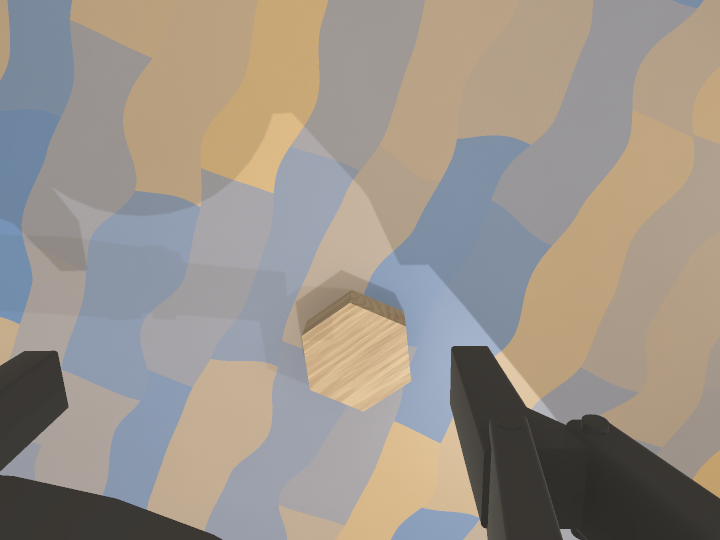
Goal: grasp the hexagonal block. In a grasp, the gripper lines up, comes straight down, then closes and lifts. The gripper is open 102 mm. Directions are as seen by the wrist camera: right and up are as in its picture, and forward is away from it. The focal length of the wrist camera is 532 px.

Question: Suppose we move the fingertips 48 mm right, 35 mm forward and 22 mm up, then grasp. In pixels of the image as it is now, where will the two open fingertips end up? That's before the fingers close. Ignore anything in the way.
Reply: (267, 290) and (581, 286)

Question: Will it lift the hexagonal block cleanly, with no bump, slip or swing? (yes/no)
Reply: no

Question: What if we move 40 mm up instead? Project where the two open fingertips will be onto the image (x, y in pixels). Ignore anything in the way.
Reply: (62, 227) and (449, 219)
